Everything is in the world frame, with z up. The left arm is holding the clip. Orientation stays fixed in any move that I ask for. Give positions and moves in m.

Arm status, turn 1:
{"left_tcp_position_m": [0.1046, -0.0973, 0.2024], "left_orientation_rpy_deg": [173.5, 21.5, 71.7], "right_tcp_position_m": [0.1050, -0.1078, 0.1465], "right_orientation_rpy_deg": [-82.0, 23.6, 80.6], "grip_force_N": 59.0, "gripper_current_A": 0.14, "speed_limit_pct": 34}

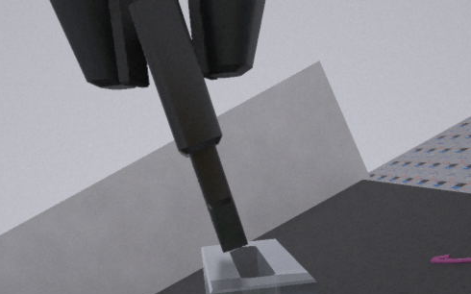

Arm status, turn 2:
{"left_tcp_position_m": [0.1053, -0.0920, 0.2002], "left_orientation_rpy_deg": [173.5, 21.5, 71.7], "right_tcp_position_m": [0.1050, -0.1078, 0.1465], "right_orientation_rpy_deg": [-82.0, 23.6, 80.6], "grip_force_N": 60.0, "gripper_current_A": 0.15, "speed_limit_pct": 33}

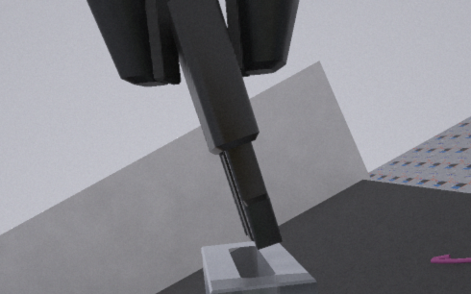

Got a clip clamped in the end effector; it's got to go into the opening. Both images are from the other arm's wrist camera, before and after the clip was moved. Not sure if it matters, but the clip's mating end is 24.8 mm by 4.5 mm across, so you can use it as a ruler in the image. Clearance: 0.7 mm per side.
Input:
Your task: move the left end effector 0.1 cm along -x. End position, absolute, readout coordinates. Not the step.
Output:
[0.1043, -0.0920, 0.2002]
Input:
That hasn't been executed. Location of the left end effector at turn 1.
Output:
[0.1046, -0.0973, 0.2024]
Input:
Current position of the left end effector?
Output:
[0.1053, -0.0920, 0.2002]
